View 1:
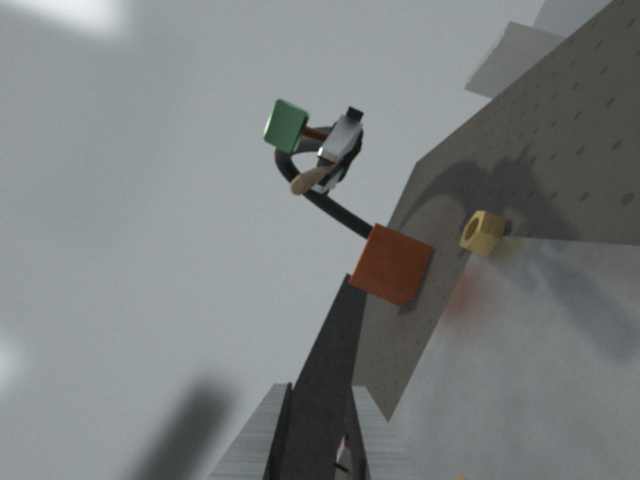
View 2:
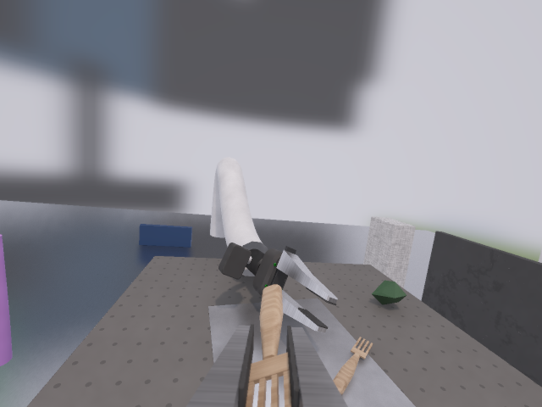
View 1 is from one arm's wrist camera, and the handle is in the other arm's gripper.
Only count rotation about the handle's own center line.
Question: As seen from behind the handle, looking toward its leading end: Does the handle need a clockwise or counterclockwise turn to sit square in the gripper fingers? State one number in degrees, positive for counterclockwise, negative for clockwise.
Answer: -21
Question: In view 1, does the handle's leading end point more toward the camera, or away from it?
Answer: Toward
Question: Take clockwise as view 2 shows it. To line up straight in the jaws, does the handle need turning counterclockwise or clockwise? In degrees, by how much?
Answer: Clockwise, 21°
